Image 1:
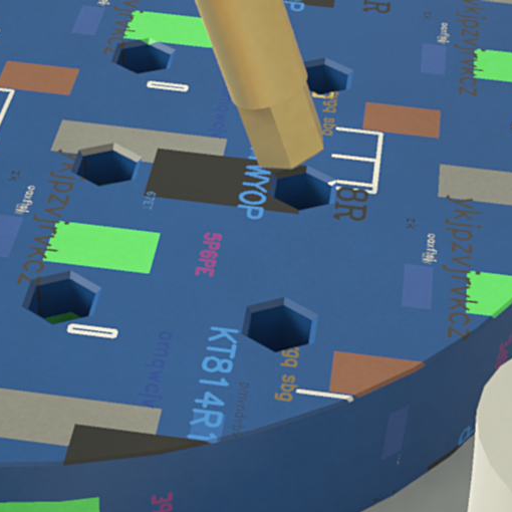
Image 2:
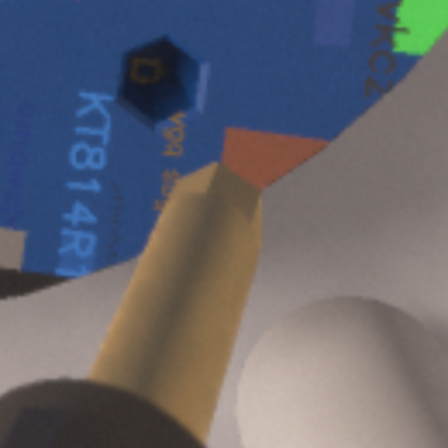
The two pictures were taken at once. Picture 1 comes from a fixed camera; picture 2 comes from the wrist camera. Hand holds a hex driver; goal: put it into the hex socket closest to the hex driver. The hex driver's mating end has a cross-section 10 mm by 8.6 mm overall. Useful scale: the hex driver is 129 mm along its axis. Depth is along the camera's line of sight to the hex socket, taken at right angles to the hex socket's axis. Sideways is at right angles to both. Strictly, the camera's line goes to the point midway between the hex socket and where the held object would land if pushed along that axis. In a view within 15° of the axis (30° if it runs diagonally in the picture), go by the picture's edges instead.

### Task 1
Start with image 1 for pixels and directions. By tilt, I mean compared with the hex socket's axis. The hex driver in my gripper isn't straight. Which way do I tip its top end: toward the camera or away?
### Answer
Toward the camera.
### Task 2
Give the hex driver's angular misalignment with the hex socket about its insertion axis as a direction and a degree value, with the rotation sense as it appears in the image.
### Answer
anticlockwise 8 deg
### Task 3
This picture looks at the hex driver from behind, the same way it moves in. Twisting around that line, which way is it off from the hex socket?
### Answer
Counterclockwise.
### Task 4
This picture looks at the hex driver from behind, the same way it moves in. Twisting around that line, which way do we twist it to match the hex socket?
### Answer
Clockwise.
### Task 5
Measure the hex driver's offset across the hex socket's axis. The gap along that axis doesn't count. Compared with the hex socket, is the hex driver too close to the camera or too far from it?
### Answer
Too close
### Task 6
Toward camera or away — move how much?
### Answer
1.1 mm away from the camera.
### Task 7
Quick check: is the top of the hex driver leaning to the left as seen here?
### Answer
Yes.
